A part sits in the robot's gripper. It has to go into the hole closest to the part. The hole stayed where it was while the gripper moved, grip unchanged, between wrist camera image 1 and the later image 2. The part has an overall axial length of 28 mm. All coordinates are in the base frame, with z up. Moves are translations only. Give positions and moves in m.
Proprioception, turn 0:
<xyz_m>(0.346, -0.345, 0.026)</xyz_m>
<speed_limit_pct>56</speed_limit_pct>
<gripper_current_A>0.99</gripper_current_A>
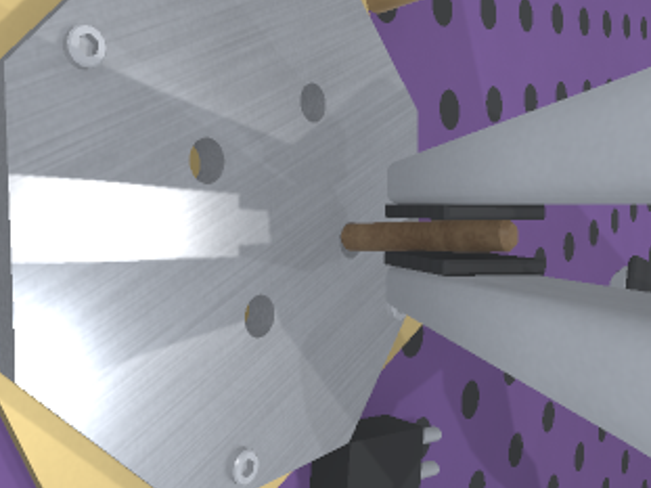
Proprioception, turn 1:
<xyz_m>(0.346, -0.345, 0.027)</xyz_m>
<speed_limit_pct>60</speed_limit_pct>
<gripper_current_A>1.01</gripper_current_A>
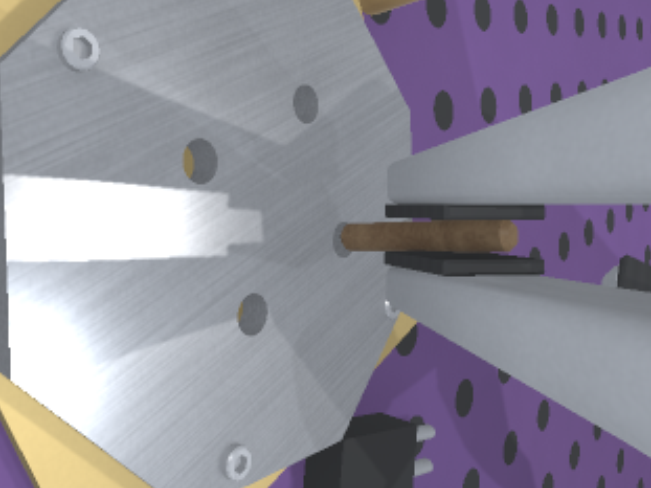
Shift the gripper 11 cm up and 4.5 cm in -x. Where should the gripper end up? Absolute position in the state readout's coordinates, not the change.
(0.301, -0.345, 0.137)
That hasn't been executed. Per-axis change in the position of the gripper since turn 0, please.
(0.000, 0.000, 0.001)
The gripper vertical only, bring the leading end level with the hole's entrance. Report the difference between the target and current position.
(0.000, 0.000, -0.002)
